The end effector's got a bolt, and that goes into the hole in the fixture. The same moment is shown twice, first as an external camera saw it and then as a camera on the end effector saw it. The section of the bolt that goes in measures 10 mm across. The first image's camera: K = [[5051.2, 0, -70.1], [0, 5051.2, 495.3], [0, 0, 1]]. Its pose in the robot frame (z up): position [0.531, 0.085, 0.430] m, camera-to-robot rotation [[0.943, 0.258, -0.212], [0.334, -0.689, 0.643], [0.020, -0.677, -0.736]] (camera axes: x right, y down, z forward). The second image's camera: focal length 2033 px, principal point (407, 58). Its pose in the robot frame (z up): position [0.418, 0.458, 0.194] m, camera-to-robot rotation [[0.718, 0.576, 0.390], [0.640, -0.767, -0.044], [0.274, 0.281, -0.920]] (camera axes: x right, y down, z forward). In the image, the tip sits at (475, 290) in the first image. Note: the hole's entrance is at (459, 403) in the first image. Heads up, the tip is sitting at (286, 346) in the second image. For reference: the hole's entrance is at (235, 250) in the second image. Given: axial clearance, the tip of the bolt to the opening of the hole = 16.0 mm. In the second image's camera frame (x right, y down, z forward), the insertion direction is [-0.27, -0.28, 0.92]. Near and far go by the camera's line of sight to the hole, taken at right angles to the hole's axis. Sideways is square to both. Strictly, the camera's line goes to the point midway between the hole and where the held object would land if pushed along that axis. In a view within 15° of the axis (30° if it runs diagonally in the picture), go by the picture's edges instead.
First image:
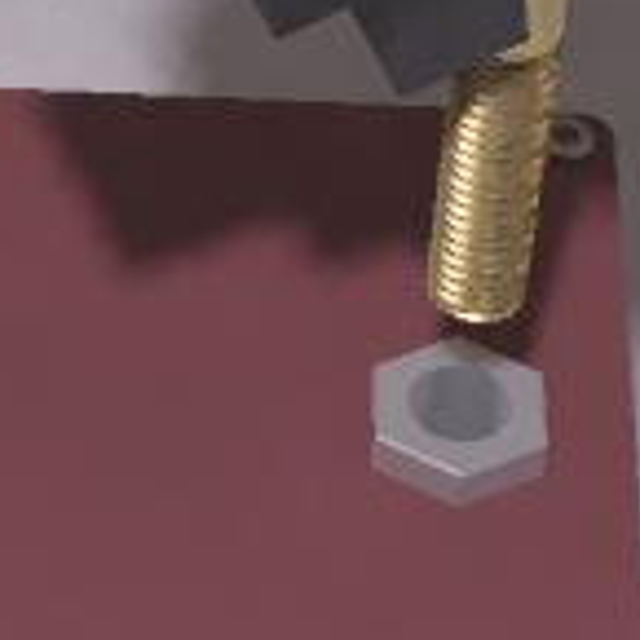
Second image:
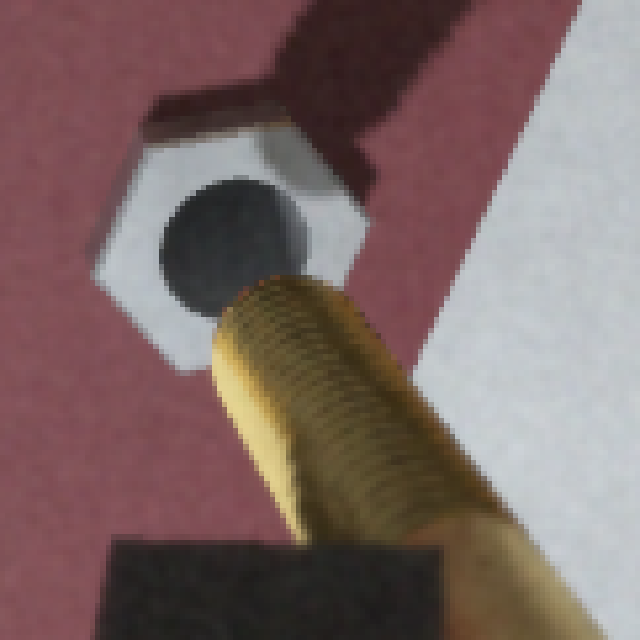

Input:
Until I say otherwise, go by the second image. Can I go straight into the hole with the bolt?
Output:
Yes. It's lined up and straight, so slide it straight in.
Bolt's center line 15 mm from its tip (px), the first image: (490, 174)
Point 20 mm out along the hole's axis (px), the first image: (479, 261)
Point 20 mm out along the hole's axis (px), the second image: (301, 373)
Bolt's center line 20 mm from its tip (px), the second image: (376, 487)
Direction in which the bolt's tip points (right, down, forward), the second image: [-0.29, -0.24, 0.93]
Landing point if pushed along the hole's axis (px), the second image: (235, 250)
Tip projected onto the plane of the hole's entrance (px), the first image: (459, 403)
